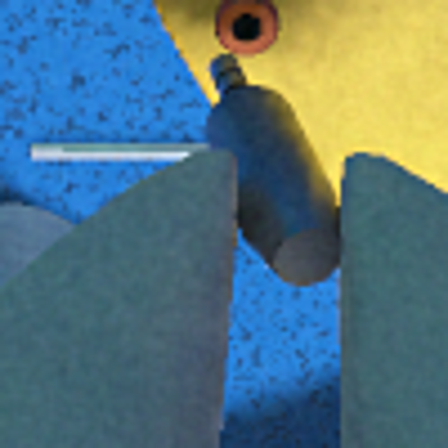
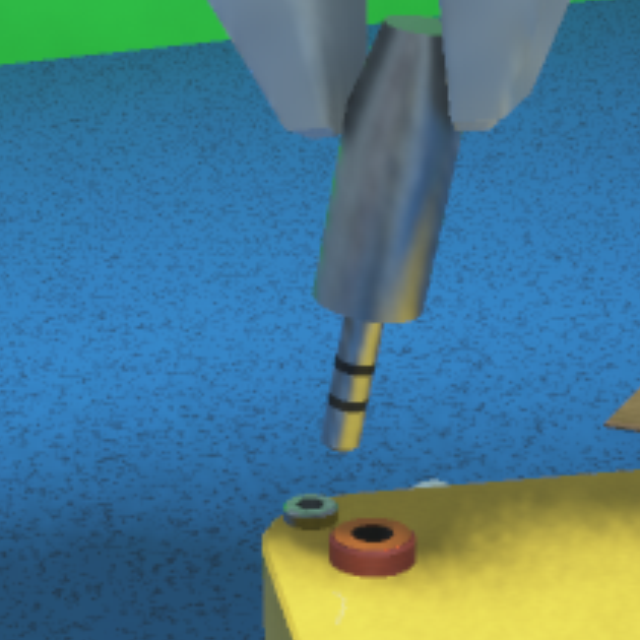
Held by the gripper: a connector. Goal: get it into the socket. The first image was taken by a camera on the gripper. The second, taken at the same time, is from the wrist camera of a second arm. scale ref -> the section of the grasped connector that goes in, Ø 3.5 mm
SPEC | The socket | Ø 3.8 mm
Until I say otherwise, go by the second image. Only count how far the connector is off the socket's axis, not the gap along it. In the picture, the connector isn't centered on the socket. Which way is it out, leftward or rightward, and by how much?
Leftward, 3 mm
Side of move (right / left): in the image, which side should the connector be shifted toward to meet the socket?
Right
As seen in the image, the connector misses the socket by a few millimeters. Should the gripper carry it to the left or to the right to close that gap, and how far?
To the right, 3 mm
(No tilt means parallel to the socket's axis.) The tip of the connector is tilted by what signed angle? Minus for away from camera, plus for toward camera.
-4°
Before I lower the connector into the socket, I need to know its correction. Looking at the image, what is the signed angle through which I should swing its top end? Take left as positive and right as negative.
11°
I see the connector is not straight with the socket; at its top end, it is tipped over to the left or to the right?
It is tipped to the right.
